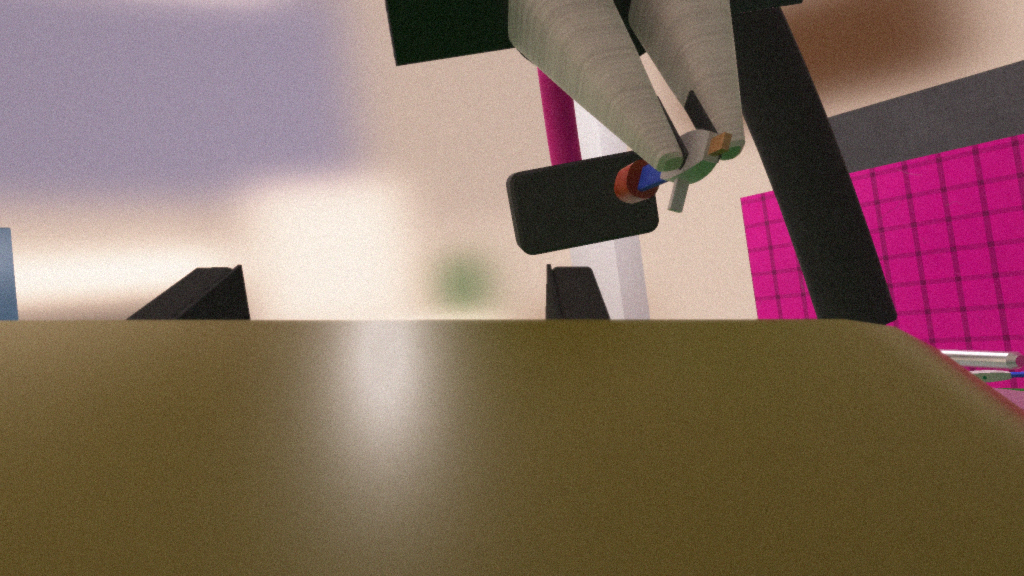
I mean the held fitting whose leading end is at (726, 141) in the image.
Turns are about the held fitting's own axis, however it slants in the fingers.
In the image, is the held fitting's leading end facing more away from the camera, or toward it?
Toward
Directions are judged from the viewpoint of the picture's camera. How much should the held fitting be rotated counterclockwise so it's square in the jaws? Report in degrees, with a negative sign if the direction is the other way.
26
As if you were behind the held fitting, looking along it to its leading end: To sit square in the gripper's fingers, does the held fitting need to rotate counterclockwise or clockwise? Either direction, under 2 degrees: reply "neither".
Clockwise
